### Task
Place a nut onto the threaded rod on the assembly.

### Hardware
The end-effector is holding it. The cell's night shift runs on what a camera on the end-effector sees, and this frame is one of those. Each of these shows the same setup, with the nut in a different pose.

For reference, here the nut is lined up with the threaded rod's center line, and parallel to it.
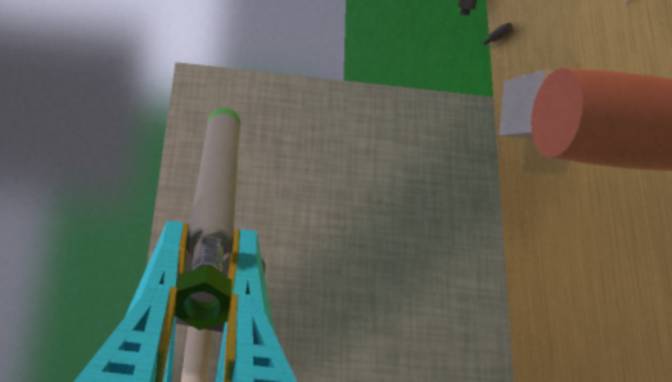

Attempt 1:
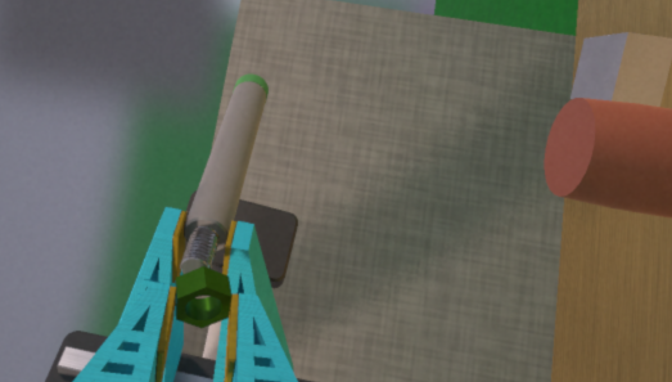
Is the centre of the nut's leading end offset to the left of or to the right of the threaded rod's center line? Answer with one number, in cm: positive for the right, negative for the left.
0.3
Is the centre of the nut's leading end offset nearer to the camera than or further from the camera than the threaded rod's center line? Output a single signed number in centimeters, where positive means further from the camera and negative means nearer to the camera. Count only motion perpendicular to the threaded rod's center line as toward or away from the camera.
-0.2
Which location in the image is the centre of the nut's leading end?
[201, 286]
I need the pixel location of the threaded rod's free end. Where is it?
[194, 269]
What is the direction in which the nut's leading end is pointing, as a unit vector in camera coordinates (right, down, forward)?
[-0.12, -0.58, 0.80]
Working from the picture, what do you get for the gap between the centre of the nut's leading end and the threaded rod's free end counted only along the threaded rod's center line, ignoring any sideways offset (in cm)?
0.6

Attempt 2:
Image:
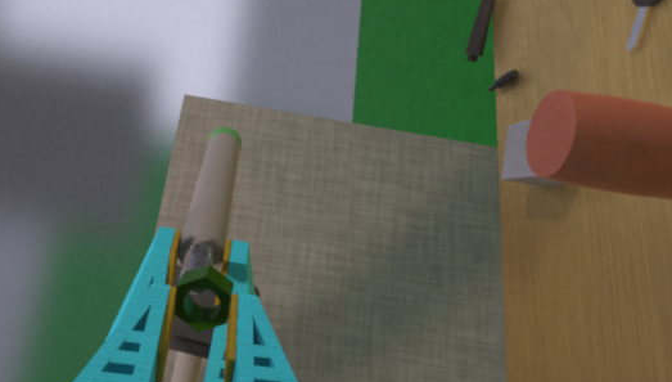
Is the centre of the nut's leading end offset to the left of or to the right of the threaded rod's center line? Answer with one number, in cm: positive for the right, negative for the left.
0.3
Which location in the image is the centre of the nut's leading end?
[206, 291]
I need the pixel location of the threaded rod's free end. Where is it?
[194, 282]
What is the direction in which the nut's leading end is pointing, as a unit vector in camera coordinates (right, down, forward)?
[0.13, -0.25, 0.96]
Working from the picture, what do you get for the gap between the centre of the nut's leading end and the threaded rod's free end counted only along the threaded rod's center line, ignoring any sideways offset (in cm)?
0.3

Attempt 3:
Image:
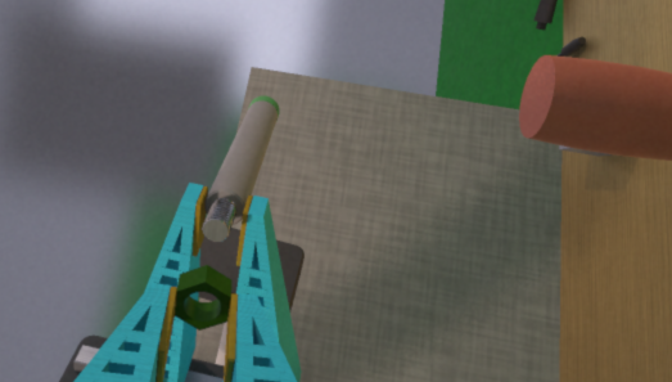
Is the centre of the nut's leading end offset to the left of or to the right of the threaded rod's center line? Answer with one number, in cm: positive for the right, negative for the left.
0.3
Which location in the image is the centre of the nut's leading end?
[204, 288]
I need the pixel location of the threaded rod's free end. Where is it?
[215, 230]
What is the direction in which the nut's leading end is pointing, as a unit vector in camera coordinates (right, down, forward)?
[0.04, -0.44, 0.90]
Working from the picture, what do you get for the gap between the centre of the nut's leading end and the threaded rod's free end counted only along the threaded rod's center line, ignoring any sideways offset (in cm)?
2.6

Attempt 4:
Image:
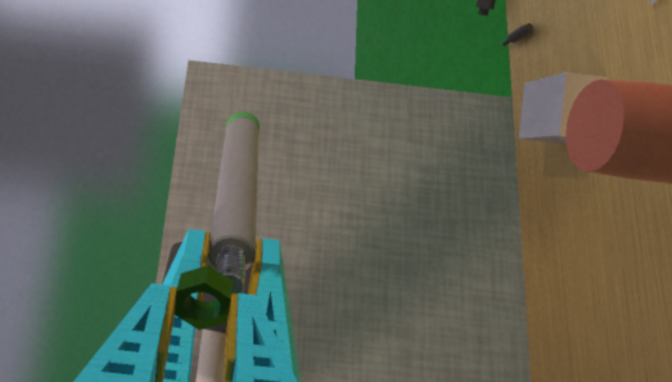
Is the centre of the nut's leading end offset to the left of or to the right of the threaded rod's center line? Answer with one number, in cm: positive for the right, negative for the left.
-0.6
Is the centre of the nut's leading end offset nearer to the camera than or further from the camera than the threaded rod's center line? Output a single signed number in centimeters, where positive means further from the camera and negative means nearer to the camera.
0.0
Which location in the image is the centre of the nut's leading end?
[205, 288]
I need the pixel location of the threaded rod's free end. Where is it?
[228, 286]
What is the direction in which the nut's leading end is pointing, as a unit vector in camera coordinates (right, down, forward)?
[0.09, -0.46, 0.88]
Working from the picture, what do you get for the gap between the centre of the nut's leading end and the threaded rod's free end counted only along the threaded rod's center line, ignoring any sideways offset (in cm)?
0.2

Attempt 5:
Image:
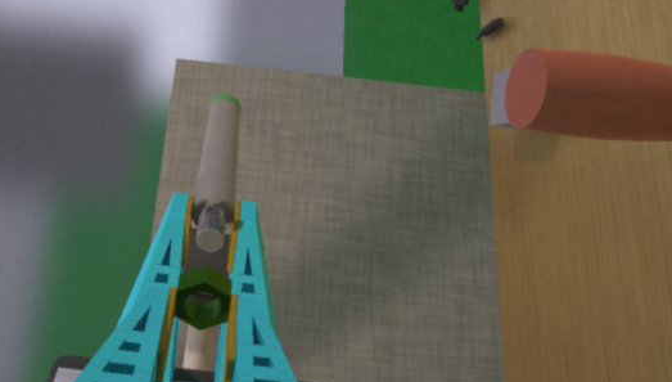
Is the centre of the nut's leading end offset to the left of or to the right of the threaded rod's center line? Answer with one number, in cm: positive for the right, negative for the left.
0.0
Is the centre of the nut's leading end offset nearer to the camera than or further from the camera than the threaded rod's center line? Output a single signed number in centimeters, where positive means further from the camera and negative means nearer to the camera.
0.0
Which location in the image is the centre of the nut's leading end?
[204, 288]
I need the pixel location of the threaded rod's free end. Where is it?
[210, 240]
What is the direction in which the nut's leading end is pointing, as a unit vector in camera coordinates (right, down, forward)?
[0.04, -0.44, 0.90]
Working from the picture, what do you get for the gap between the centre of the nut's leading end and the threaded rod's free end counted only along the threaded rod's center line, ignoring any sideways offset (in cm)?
2.1

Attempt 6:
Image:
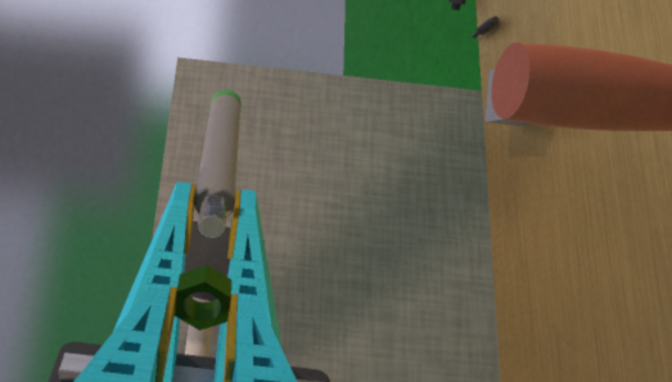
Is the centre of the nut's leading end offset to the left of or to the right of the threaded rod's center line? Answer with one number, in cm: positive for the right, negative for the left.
0.0
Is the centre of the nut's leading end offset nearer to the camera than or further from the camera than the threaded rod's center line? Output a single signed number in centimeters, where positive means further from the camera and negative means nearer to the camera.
-0.1
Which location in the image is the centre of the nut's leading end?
[204, 288]
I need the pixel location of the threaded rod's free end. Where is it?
[211, 227]
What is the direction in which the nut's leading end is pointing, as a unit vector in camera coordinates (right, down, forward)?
[0.04, -0.44, 0.90]
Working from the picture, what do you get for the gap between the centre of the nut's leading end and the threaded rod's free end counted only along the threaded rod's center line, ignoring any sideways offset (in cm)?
2.9

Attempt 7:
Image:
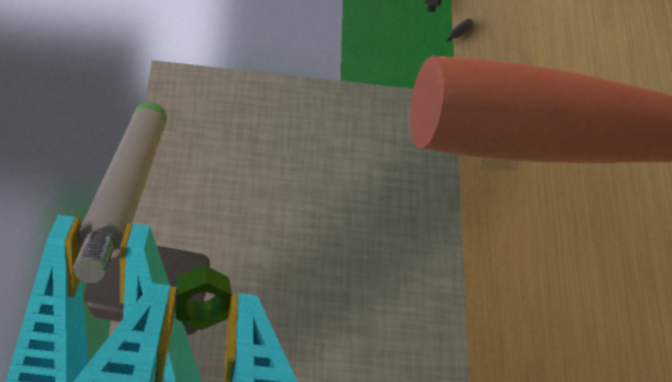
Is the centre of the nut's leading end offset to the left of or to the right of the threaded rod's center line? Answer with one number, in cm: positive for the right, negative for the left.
2.8
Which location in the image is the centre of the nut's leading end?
[201, 287]
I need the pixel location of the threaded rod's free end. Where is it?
[88, 271]
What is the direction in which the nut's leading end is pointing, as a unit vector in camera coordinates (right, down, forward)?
[-0.12, -0.47, 0.87]
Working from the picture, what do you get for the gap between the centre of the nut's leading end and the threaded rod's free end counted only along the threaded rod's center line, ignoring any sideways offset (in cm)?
0.1
